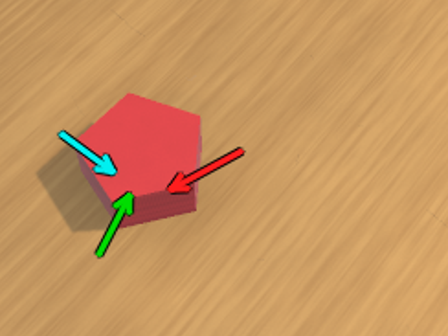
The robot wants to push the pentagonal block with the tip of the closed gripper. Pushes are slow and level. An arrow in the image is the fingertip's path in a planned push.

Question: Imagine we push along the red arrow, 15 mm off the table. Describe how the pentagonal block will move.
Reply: It slides, and turns clockwise by about 35° (seen from above).
